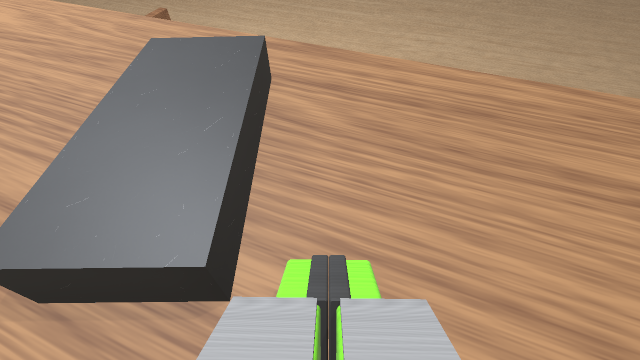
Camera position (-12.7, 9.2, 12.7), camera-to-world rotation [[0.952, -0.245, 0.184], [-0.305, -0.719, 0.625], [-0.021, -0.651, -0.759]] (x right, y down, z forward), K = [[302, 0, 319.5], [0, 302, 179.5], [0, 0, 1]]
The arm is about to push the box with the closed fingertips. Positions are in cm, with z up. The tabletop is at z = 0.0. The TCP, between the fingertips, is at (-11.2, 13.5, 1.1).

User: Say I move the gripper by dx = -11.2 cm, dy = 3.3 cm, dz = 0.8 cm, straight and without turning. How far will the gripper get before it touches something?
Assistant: About 2.2 cm
